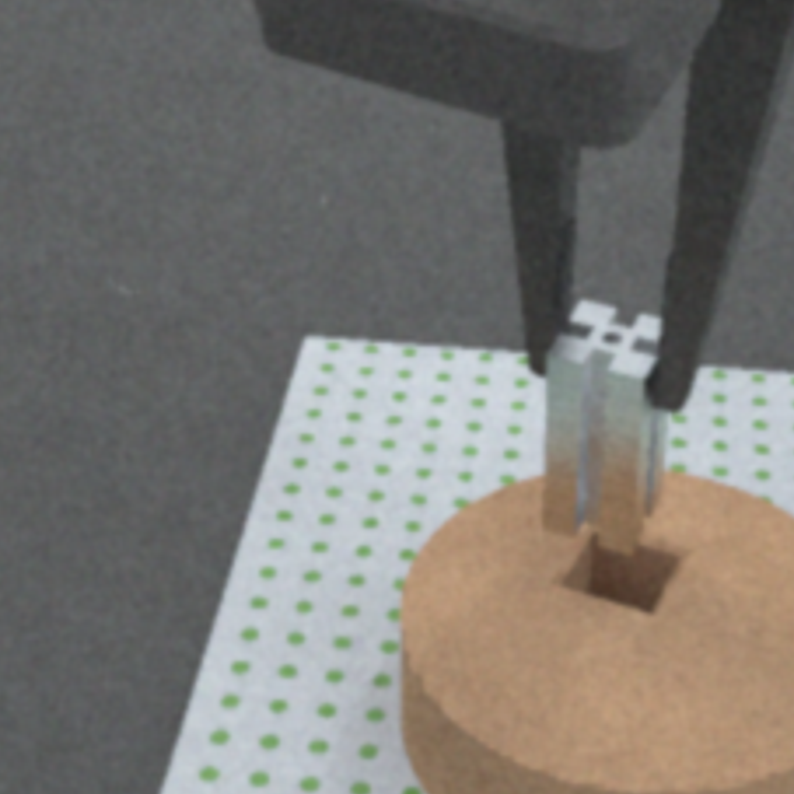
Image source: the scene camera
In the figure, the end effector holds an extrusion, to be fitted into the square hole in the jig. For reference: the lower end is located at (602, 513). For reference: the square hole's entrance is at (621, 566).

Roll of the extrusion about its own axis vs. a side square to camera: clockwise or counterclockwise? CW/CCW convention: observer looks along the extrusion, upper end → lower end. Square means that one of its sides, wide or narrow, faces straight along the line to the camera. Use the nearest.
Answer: clockwise

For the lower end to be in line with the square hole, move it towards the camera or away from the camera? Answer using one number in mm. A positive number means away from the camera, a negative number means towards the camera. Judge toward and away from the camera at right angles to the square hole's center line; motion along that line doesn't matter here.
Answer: -2

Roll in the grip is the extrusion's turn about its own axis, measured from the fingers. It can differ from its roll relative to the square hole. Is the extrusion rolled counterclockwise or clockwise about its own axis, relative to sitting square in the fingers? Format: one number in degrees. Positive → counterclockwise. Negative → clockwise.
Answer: 1.4

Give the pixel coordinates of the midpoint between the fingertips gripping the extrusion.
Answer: (607, 390)

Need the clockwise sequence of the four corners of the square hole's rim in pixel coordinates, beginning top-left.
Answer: (594, 525), (682, 551), (651, 609), (559, 581)

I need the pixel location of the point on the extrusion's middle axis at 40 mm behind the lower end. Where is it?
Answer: (610, 363)

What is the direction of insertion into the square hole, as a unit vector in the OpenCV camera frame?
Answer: [0.00, 0.83, 0.56]

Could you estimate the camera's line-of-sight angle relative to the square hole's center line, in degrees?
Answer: 49.3°

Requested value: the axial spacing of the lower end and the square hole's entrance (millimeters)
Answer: 13 mm

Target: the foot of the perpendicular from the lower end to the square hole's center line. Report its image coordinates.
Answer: (625, 520)

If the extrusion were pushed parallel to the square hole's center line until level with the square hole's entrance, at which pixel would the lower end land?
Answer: (598, 559)

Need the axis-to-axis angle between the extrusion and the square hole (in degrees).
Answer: 2.6°
